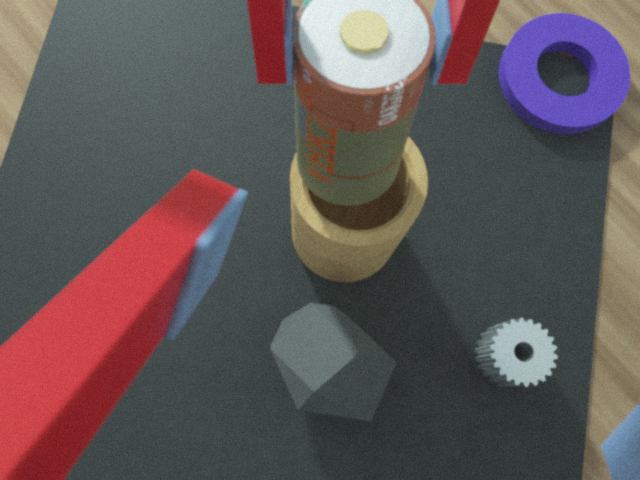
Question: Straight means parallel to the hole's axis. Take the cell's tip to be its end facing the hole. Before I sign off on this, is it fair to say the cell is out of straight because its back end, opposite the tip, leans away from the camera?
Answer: Yes

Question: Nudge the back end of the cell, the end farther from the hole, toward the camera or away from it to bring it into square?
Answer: Toward the camera

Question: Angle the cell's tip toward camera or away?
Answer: away

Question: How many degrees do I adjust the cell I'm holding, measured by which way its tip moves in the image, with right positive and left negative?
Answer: -2°

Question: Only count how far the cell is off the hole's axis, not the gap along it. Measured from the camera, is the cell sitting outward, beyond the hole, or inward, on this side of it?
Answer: Outward

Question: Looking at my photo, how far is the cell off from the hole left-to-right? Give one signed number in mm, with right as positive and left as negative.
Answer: -5.1 mm

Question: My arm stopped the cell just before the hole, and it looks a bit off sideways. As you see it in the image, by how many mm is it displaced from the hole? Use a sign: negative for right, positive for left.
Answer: +5.1 mm

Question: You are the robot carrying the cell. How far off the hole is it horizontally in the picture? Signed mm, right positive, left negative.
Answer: -5.1 mm
